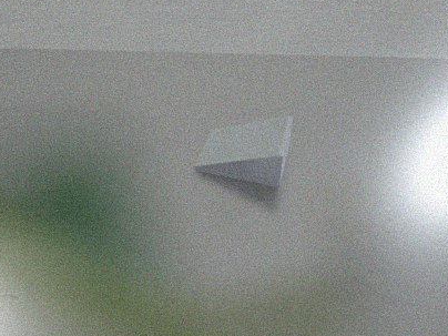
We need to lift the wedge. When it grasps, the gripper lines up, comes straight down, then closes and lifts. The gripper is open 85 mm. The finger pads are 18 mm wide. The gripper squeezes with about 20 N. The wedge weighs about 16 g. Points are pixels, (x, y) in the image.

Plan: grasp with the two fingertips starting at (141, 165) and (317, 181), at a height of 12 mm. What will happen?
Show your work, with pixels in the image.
Way in: clear.
The fingers overlap it by 11 mm from their tips.
They meet a corner or a slope.
That's too steep for friction to hold.
Answer: It slips out as the fingers close.
